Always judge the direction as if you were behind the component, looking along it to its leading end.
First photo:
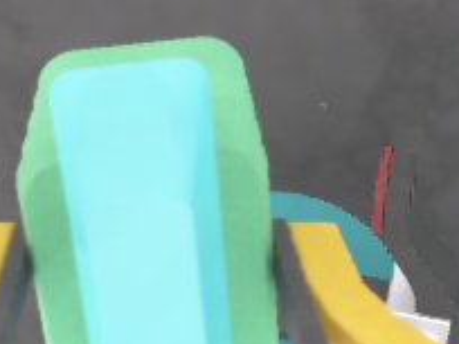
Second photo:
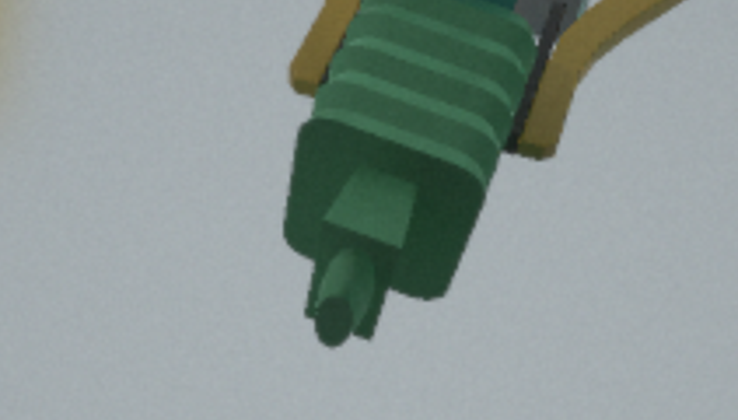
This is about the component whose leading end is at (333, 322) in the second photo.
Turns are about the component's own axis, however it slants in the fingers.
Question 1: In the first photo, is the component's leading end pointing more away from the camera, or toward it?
away
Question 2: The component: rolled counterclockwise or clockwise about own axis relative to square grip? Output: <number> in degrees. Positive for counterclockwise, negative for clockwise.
6
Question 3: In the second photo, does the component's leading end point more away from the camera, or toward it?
toward
